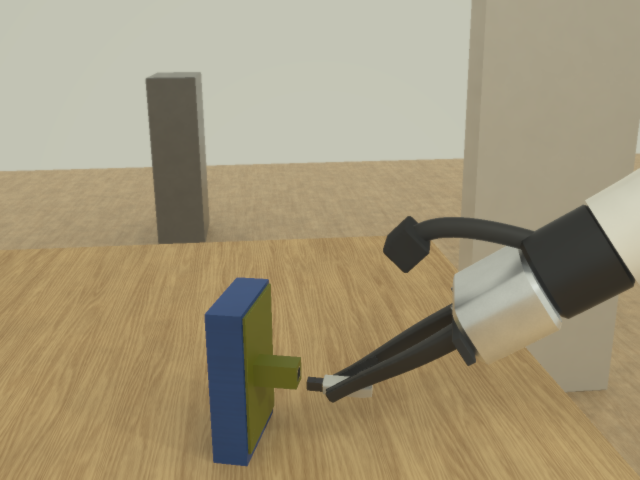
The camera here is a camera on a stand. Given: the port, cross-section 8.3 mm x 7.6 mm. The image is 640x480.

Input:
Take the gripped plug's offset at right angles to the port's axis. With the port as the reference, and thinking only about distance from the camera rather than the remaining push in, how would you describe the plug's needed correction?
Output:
Closer to the camera

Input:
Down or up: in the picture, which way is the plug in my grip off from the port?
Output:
down

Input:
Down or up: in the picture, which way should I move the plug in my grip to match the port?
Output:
up
